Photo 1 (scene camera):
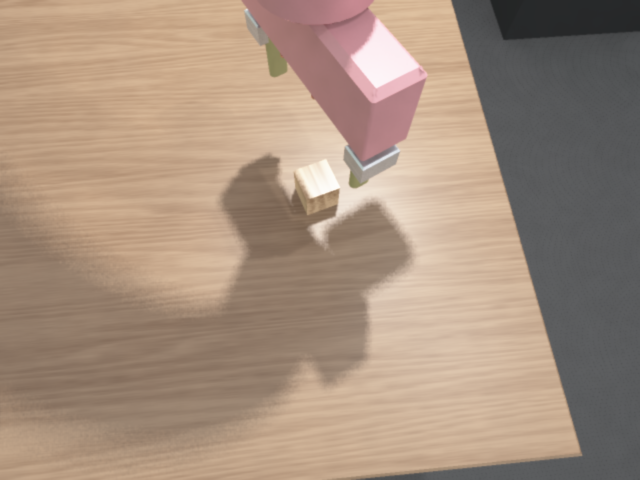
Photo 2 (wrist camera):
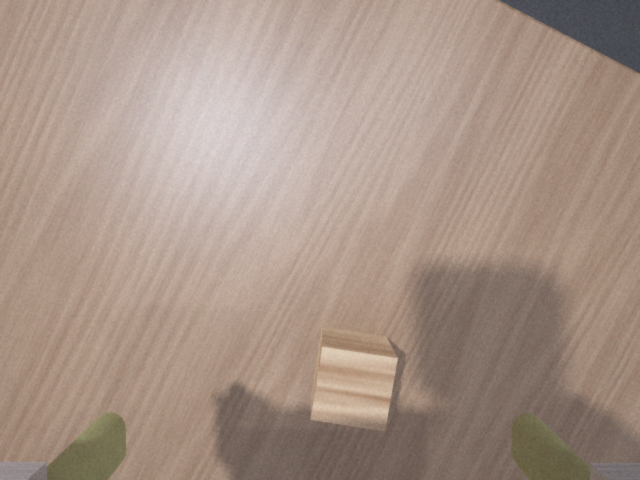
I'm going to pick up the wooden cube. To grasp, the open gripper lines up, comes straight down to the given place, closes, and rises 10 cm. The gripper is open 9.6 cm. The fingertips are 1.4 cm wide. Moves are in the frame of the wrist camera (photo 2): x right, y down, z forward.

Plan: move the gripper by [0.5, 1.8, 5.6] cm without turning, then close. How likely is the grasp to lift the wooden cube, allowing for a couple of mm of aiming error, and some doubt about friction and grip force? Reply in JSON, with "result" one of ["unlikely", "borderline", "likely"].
{"result": "borderline"}

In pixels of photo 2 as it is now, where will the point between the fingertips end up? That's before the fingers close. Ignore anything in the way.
[332, 416]
